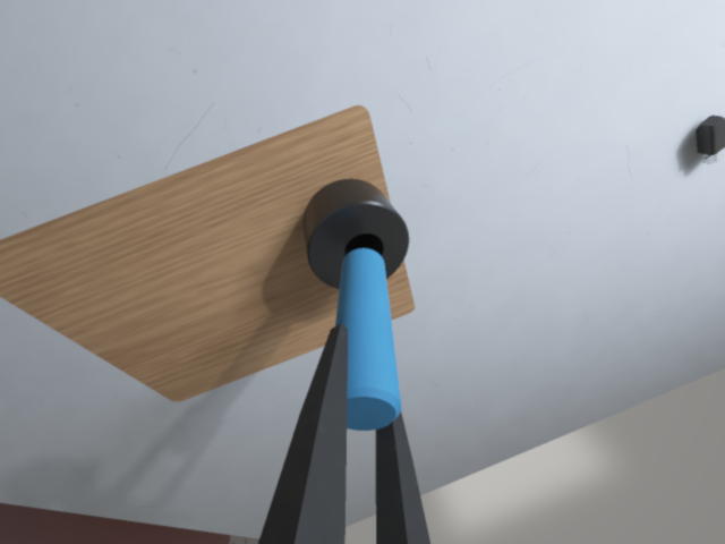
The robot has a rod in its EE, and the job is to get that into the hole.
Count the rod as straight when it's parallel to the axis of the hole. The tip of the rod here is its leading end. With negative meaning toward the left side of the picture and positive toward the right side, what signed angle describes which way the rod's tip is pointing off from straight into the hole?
+12.0°

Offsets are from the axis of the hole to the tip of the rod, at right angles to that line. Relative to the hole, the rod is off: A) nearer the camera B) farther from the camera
A

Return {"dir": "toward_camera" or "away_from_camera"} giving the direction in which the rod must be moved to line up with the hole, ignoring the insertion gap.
{"dir": "away_from_camera"}

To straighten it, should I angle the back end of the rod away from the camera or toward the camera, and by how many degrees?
Away from the camera, 6.9 degrees

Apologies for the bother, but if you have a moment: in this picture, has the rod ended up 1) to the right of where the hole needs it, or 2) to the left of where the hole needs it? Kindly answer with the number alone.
2
